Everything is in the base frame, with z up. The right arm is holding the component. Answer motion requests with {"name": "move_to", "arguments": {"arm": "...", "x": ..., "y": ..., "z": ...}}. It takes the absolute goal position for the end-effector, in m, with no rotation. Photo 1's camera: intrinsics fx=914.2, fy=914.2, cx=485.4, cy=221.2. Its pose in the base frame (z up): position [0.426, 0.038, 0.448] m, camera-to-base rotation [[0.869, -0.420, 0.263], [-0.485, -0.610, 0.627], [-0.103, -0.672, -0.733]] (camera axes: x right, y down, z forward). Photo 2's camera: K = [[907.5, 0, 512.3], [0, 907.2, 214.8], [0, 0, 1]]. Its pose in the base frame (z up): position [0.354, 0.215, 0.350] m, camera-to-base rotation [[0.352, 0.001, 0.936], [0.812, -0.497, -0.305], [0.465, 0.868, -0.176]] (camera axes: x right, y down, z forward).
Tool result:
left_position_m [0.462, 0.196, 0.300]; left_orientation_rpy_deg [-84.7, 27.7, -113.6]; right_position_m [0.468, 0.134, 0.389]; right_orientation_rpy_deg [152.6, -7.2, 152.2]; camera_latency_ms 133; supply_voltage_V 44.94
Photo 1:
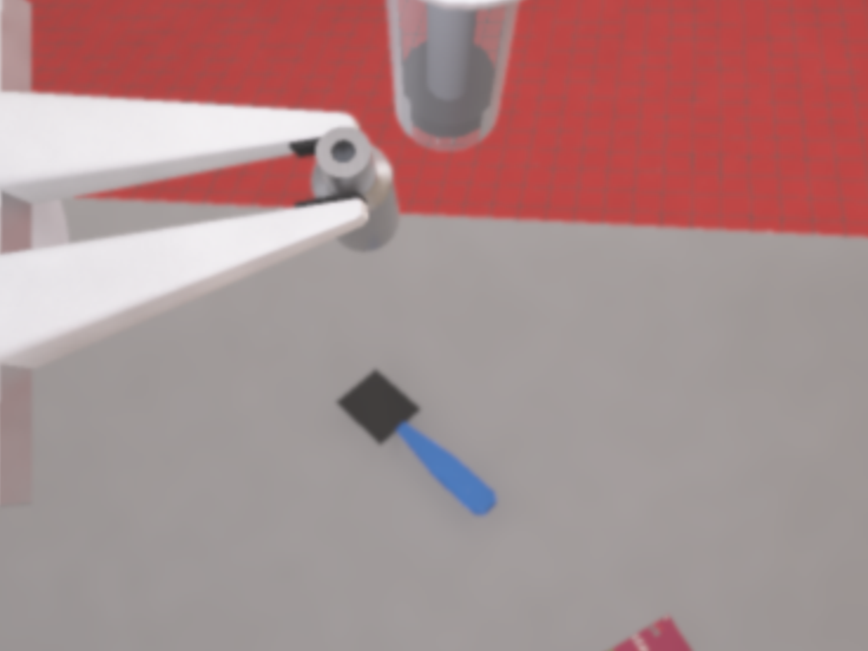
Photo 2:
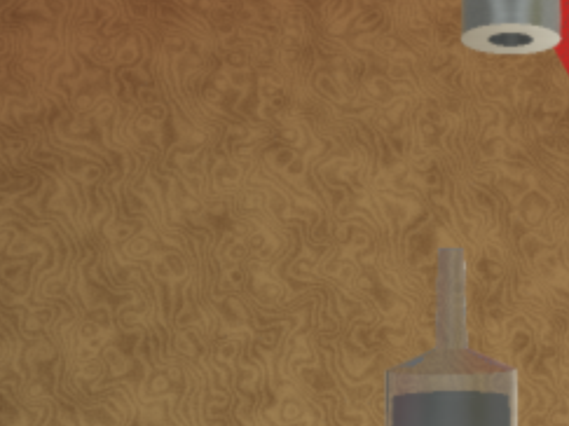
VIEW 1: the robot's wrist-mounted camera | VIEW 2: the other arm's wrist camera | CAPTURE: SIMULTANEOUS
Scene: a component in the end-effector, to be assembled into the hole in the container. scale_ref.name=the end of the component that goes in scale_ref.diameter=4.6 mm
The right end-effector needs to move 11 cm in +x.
{"name": "move_to", "arguments": {"arm": "right", "x": 0.578, "y": 0.134, "z": 0.389}}
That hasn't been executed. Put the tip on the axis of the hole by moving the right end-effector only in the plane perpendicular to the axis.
{"name": "move_to", "arguments": {"arm": "right", "x": 0.451, "y": 0.149, "z": 0.395}}
